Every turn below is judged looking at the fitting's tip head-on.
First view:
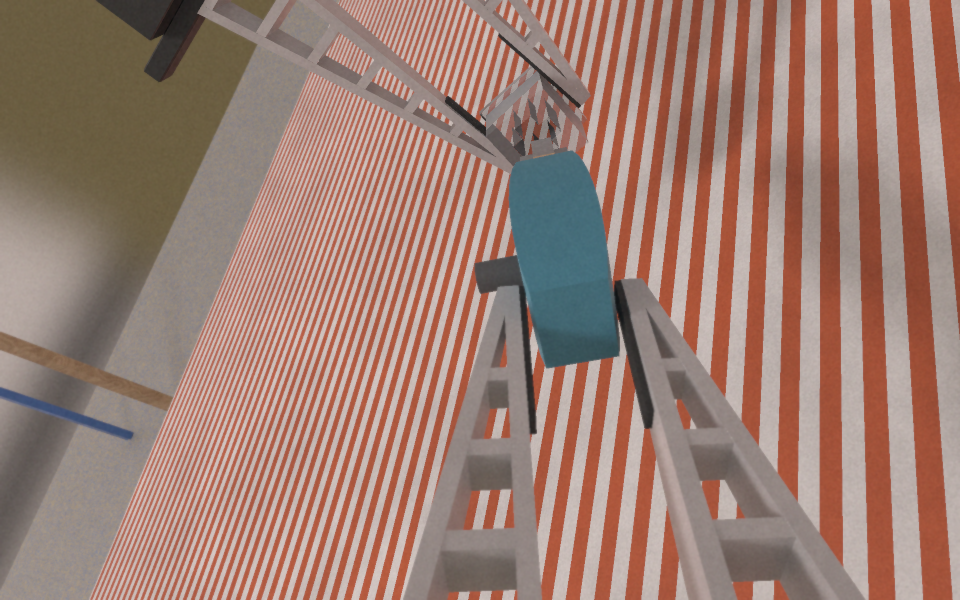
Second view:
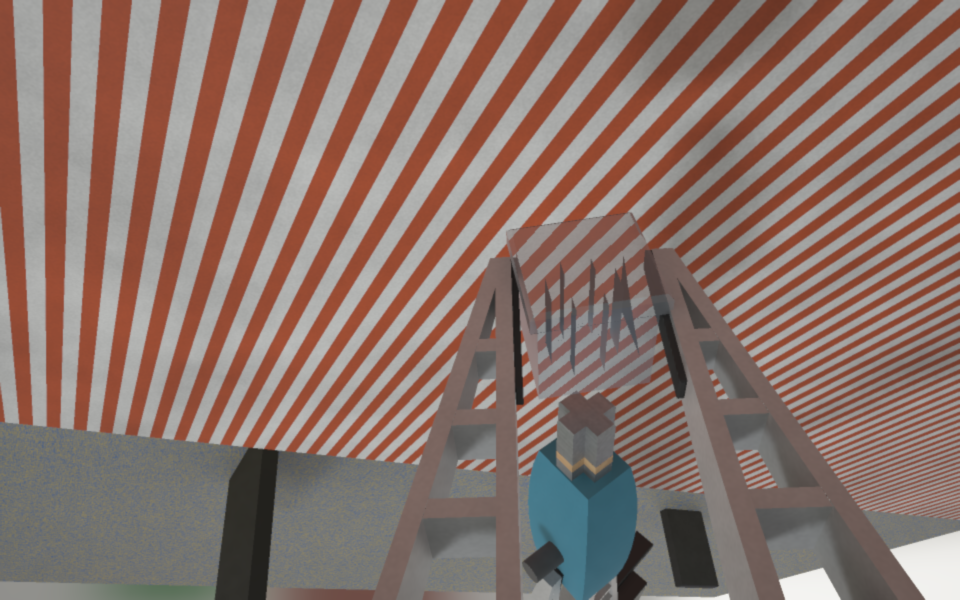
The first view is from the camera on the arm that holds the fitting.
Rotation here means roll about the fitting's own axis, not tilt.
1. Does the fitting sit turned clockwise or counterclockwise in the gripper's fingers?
Clockwise
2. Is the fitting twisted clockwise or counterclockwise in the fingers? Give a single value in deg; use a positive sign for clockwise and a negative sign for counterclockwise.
8
